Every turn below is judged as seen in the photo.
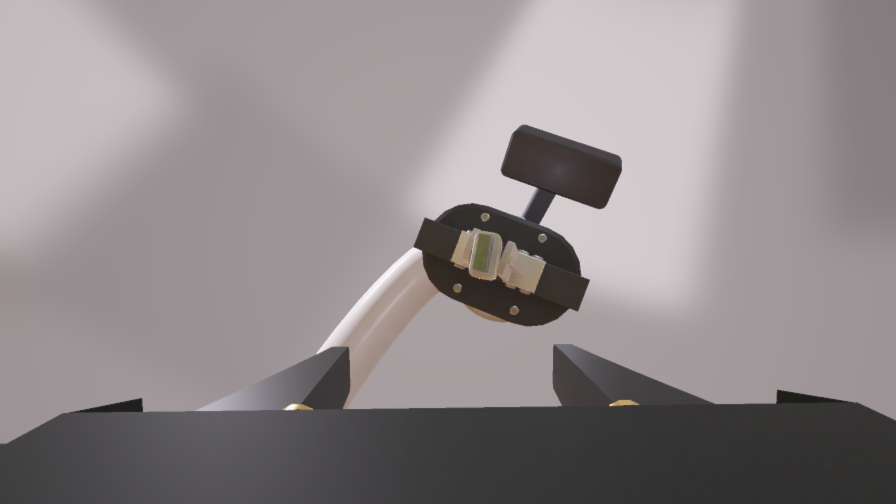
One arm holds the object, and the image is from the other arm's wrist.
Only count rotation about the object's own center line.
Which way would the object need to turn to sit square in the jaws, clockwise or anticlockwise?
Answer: clockwise
